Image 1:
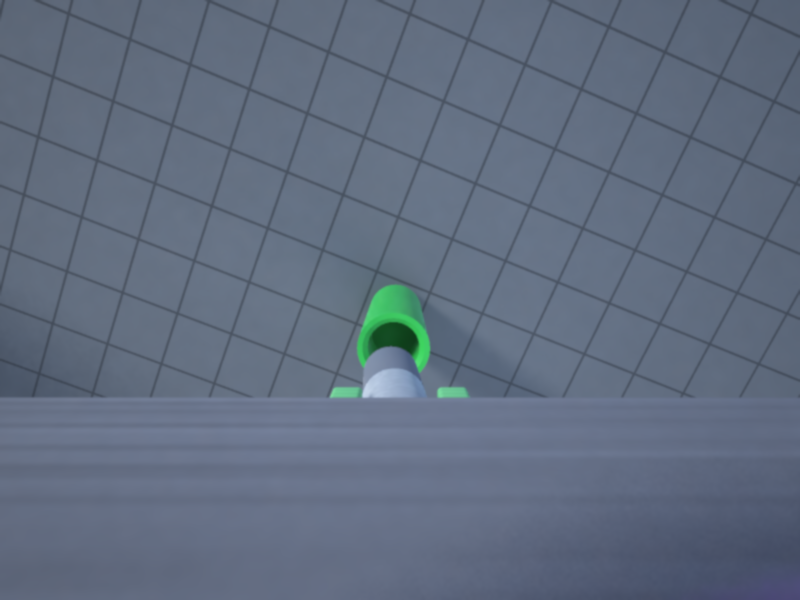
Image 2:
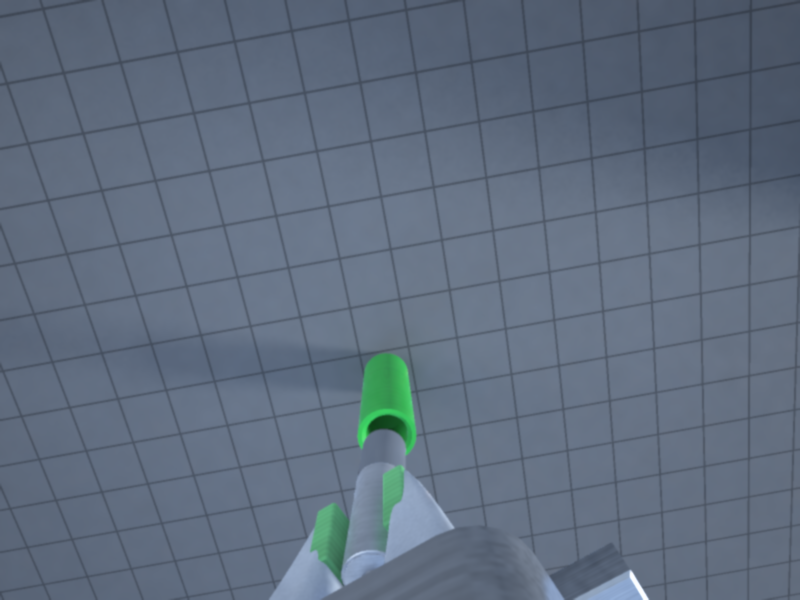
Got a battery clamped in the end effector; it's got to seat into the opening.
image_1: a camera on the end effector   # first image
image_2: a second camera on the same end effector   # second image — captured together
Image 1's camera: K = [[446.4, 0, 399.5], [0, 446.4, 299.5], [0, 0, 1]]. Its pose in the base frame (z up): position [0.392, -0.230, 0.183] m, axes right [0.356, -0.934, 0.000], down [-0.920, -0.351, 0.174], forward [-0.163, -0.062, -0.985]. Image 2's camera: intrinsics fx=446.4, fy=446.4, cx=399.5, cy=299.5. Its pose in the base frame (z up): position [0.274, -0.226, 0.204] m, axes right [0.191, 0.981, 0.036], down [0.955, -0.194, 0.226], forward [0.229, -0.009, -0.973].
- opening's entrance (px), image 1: (393, 348)
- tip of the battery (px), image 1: (390, 372)
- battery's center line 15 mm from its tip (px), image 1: (393, 393)
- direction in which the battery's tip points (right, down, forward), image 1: [-0.06, -0.17, 0.98]
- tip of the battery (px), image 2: (384, 447)
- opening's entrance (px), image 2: (387, 435)
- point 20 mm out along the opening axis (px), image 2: (387, 468)
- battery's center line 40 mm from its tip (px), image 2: (375, 542)
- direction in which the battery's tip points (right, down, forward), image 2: [0.02, -0.26, 0.96]
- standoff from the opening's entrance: 0.0124 m
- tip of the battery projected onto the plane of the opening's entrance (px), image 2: (384, 428)
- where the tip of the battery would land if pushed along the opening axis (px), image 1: (391, 358)
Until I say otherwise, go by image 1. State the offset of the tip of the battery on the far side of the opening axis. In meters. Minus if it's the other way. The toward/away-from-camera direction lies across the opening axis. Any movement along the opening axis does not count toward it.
0.0029
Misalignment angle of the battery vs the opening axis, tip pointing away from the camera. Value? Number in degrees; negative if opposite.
0
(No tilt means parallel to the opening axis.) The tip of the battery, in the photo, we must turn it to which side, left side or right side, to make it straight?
right
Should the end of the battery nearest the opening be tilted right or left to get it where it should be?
right
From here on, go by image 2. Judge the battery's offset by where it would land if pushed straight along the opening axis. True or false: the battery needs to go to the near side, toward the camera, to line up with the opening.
False
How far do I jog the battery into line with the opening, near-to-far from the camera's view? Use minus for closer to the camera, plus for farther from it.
+2.8 mm
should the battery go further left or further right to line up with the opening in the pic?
further right
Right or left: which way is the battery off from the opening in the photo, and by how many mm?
Left, 1.0 mm
